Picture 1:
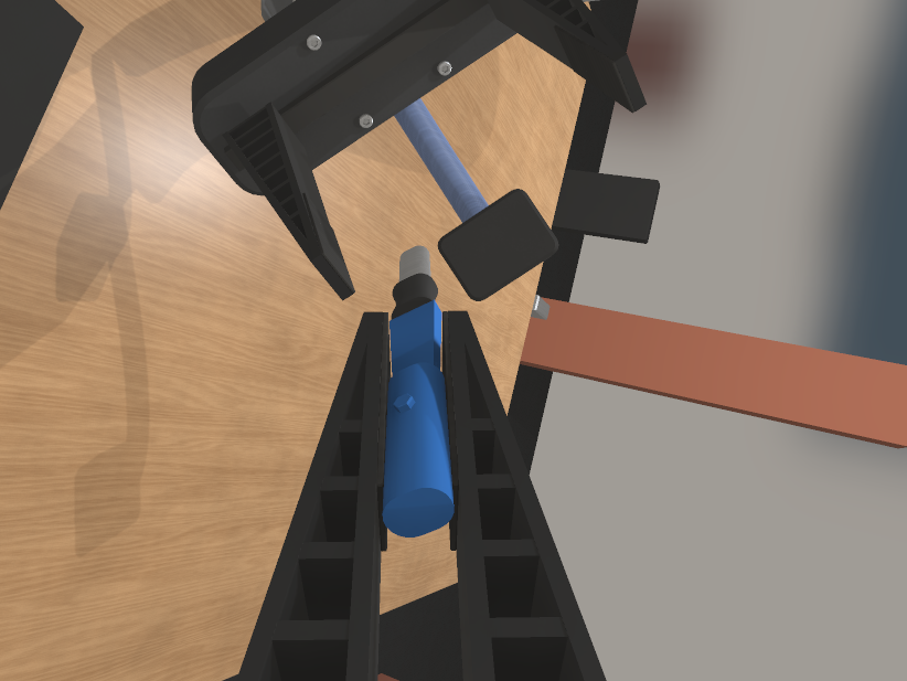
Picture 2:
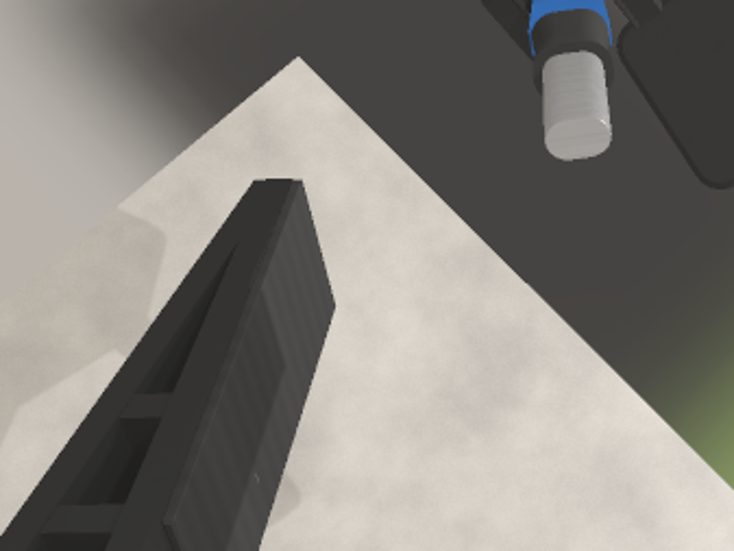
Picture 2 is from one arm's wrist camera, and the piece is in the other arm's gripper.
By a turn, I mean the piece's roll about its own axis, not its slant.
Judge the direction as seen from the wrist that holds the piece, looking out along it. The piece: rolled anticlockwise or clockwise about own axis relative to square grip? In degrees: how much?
Anticlockwise, 27°

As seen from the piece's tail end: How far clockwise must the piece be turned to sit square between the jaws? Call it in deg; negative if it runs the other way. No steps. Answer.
27

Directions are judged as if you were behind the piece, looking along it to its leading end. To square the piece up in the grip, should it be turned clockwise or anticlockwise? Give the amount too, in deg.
Clockwise, 27°
